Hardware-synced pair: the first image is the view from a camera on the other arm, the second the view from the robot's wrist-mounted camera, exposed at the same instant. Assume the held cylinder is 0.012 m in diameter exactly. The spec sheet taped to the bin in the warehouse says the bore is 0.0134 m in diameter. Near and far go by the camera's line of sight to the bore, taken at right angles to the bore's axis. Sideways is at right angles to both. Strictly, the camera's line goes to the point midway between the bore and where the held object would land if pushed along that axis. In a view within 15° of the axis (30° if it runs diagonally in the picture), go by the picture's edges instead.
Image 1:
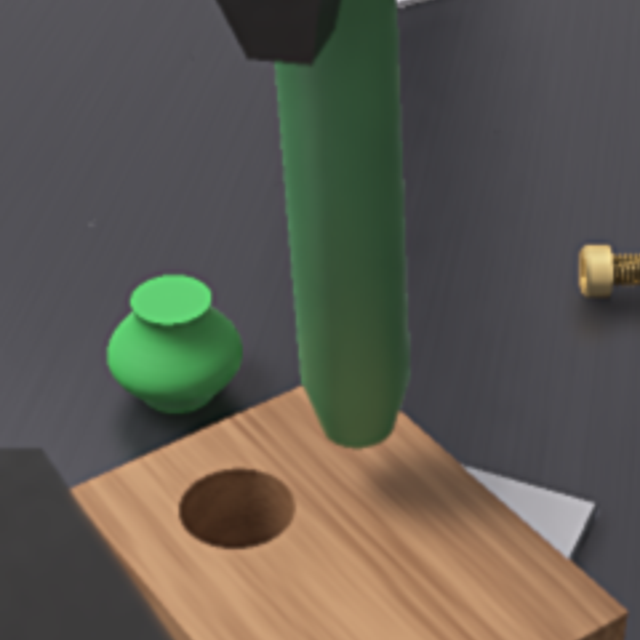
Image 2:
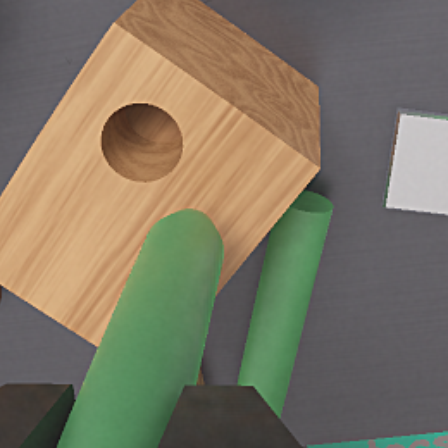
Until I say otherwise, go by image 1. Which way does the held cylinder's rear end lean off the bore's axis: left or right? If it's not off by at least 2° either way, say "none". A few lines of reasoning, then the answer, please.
Tip at (358, 425)
30 mm back along its center line: (345, 199)
If it were straight, that would be at (358, 201)
The difference has a component of 13.4 px left
At about 9.84 px/mm, that's 13.4 / 9.84 = 1.4 mm
Its rear end leans asin(1.4 / 30) = 3° that way, so its tip points right
=> left
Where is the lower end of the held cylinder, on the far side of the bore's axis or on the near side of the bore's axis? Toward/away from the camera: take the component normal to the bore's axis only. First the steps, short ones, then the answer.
Image 1: tip at (358, 425), bore at (236, 507)
Image 2: tip at (190, 233), bore at (141, 143)
Let g be the gap along the axis, d the offset away from image 1's camera, and s the offset to the right in image 1
s ≈ 14.0 mm
In image 1 it looks 8.4 mm out along the axis: 0.73 g + 0.69 d - 0.03 s = 8.4
In image 2 it looks 8.8 mm out along the axis: 0.36 g - 0.72 d + 0.6 s = 8.8
Solving: g = 8.6 mm, d = 3.7 mm
=> far side
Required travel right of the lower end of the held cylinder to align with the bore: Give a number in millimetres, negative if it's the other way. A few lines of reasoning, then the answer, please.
Tip at (358, 425), bore at (236, 507)
Gap along the axis ≈ 8.7 mm
Pushed straight in, it lands at (358, 482)
Its miss has a component of 122.1 px right
Scale that way ≈ 8.73 px/mm
Offset = 122.1 / 8.73 = 14.0 mm
=> -14.0
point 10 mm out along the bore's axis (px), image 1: (233, 441)
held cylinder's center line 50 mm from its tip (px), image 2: (134, 406)
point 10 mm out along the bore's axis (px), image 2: (130, 164)
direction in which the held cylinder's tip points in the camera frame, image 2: [0.00, -0.45, 0.89]
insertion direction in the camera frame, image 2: [0.00, -0.49, 0.87]
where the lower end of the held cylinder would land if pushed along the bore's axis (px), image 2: (196, 211)
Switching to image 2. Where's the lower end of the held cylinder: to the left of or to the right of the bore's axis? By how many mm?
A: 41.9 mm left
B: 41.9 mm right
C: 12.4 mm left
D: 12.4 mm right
D
